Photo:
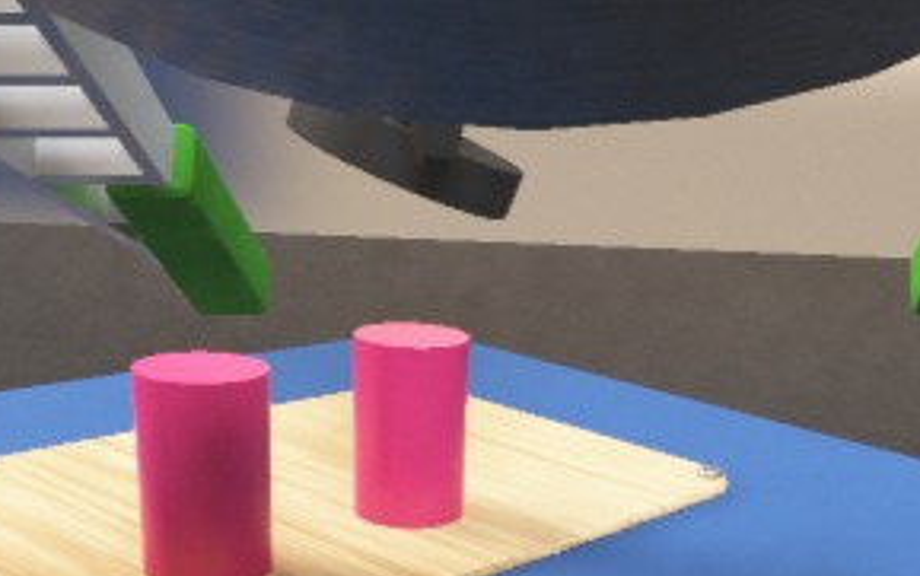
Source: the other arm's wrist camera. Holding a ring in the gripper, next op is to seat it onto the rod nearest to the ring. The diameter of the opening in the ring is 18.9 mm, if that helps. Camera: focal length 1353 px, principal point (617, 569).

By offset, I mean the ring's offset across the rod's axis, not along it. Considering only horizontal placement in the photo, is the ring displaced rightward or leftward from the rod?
It's displaced leftward.

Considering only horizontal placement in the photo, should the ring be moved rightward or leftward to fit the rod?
It should be moved rightward.

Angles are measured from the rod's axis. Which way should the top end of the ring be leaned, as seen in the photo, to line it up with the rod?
Left
